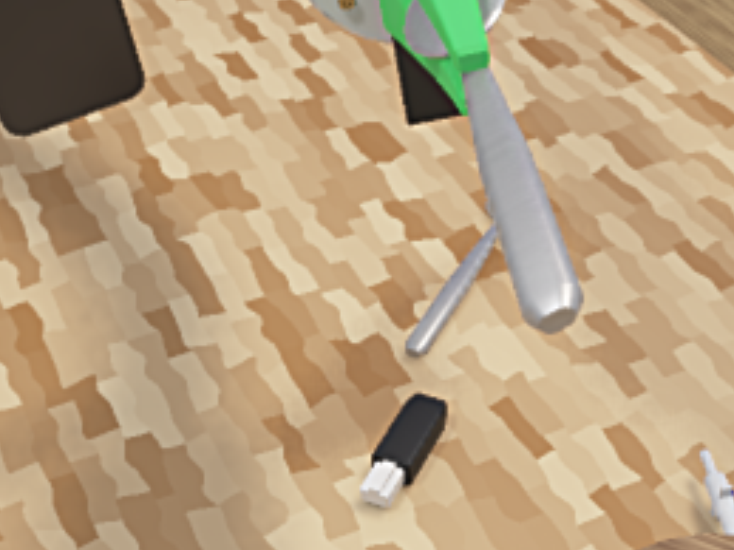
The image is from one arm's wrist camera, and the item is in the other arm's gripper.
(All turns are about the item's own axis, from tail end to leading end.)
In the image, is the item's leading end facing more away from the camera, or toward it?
toward
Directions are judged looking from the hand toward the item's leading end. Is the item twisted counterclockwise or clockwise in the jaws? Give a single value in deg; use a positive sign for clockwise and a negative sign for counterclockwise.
23
